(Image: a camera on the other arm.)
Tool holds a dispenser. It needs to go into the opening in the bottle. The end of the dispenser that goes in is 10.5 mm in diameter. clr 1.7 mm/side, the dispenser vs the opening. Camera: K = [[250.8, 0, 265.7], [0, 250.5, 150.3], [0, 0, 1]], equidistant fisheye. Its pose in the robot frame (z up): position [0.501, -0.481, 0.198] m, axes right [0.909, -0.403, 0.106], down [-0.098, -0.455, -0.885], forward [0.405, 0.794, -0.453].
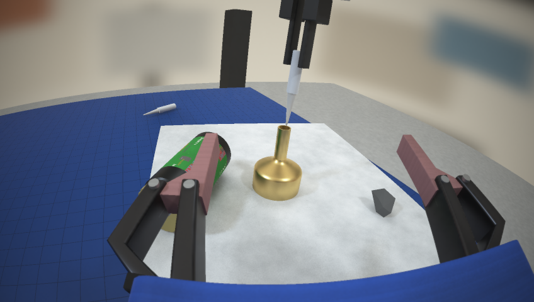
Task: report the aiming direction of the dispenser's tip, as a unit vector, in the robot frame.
[-0.04, -0.02, -1.00]
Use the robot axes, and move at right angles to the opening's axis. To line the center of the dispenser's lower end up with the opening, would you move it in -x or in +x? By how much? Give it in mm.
2.8 mm -x
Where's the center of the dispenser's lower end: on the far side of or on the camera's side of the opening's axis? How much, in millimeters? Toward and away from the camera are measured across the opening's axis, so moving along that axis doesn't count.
Unclear from this view: probably between 5.0 mm to the camera's side and 10.0 mm to the far side. A closer look or another angle would help.
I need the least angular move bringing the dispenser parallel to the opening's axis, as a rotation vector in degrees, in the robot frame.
[1, -2, 0]
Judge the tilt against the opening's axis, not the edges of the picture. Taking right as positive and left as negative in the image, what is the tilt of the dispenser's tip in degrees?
-1.6°
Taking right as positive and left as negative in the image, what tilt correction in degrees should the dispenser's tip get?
1.6°
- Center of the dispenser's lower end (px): (286, 125)
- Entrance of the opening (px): (284, 127)
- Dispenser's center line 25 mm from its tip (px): (289, 105)
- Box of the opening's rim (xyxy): [278, 125, 290, 129]
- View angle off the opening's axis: 68.9°
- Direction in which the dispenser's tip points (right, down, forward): [-0.14, 0.90, 0.42]
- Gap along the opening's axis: 2.6 mm
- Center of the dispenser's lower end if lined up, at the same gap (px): (284, 125)
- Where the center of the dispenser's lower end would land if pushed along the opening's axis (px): (286, 127)
